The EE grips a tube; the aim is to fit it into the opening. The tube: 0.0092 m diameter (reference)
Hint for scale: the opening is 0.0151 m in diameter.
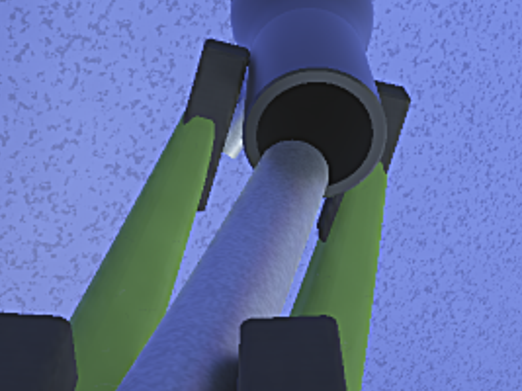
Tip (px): (293, 173)
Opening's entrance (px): (314, 136)
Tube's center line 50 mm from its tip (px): (199, 365)
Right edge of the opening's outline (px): (373, 130)
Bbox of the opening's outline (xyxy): [256, 82, 373, 187]
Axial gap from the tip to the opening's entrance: 1.0 mm
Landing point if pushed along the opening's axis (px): (293, 170)
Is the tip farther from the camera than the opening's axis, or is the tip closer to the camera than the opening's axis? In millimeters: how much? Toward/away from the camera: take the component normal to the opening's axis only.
Farther, 4.7 mm
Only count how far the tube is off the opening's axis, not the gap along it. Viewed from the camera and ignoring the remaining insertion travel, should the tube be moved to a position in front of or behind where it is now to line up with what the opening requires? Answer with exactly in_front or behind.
in_front
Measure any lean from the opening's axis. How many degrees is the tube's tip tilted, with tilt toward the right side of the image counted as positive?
9°
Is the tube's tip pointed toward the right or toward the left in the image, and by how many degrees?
Toward the right, 9°
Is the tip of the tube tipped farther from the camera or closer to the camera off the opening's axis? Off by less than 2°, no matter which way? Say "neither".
Farther
